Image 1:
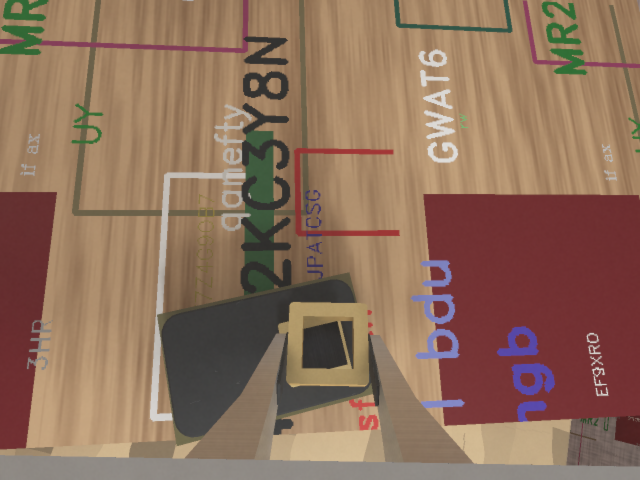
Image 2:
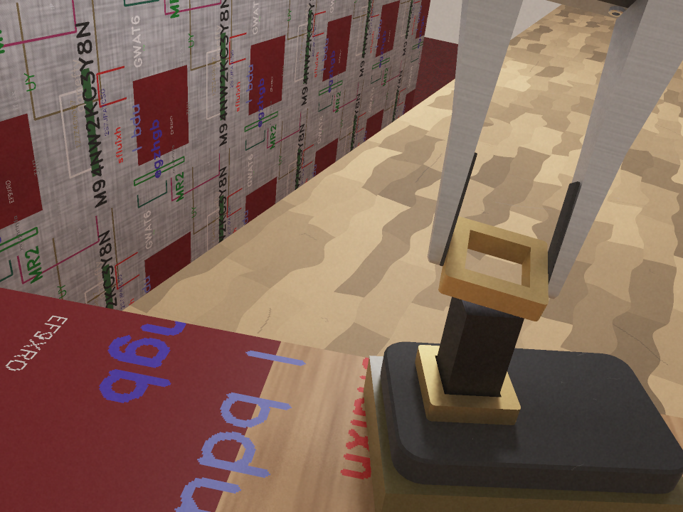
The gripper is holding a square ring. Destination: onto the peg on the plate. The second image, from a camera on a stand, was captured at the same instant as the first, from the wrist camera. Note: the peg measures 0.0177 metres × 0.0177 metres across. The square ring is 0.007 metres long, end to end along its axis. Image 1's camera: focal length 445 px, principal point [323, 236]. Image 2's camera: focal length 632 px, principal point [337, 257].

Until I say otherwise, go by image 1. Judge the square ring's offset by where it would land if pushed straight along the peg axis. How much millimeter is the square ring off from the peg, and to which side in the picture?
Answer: 2 mm to the right
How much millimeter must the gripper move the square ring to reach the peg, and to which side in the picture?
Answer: 2 mm to the left
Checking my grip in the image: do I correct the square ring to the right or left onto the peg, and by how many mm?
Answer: Left, 2 mm
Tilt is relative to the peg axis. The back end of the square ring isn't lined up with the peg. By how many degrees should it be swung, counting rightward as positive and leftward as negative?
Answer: +6°
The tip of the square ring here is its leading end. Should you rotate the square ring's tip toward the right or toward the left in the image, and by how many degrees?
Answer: Toward the left, 6°
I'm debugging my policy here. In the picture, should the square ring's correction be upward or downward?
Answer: Downward
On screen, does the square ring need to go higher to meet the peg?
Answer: No
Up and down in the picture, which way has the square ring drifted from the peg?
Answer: Up
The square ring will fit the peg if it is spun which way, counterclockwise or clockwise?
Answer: counterclockwise
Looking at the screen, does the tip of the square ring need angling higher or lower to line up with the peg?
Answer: Higher
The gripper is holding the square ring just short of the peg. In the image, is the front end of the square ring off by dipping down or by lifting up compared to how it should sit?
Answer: down
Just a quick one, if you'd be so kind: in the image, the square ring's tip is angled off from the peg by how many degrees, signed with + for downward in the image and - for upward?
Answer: +9°
